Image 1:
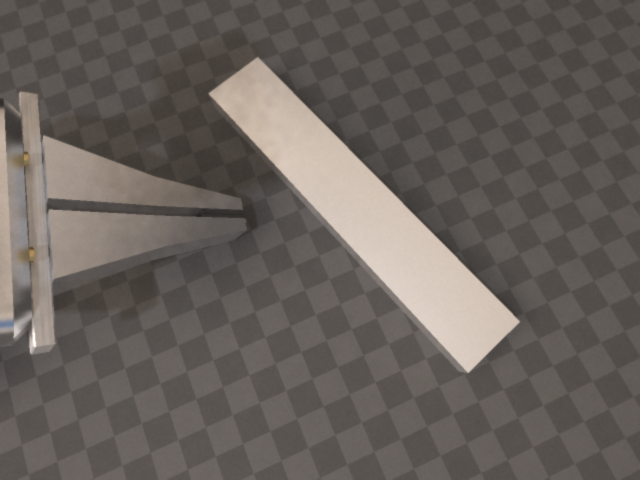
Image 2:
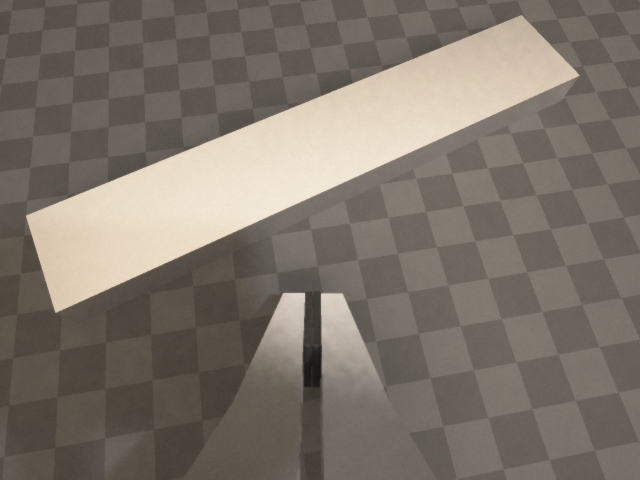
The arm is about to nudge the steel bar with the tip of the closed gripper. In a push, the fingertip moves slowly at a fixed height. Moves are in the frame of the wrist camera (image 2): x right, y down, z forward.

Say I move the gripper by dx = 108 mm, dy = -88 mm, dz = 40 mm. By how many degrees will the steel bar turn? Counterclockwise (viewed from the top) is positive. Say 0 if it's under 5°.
0
